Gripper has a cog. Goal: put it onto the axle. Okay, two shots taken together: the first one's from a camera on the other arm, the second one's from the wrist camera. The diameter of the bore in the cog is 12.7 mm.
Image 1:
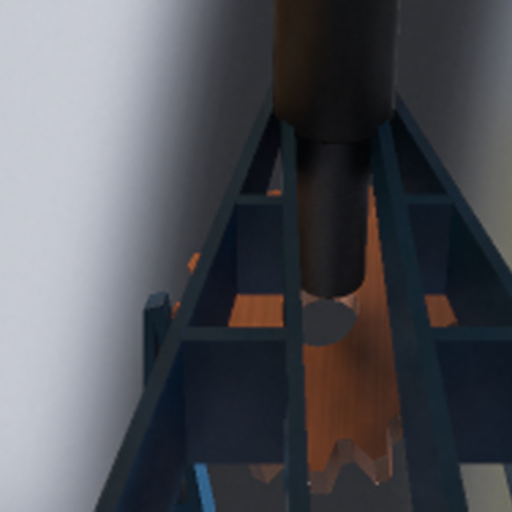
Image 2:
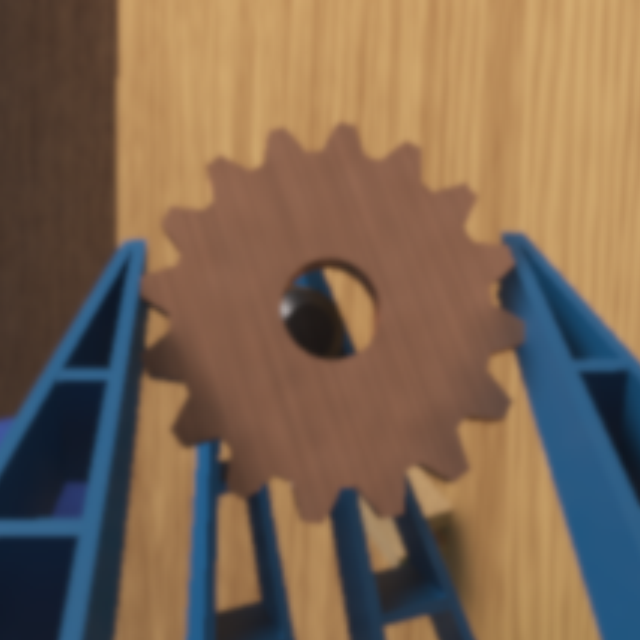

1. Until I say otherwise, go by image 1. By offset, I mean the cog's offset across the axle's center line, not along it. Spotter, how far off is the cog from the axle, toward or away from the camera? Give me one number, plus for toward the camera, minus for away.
-2.5 mm

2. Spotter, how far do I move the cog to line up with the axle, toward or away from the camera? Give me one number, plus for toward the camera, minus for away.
+2.5 mm

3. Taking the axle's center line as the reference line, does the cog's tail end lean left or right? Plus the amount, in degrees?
right, 7°

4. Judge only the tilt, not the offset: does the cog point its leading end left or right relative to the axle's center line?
left

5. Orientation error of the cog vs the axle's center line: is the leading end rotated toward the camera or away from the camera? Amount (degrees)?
toward, 15°

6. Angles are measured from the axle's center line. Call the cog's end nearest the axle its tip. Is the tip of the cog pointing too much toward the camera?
Yes

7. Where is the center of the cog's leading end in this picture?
(319, 308)

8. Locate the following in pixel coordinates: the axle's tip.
(328, 280)

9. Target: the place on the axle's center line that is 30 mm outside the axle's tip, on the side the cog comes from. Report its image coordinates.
(324, 418)

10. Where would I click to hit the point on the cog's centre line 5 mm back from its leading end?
(322, 325)

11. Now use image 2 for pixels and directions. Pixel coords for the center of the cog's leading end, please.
(327, 317)

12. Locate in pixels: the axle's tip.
(308, 332)

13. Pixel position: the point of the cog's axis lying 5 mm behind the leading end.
(329, 311)

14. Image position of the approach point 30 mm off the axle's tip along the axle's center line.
(368, 358)

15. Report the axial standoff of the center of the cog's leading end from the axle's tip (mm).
8.4 mm

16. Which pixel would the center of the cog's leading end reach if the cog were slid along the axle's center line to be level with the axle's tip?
(312, 312)

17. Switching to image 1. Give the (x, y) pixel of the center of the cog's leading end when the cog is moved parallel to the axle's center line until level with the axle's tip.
(320, 268)

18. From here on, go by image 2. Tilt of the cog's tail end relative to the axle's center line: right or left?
left

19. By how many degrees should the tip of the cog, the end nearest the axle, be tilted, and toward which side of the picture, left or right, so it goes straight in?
11° to the left
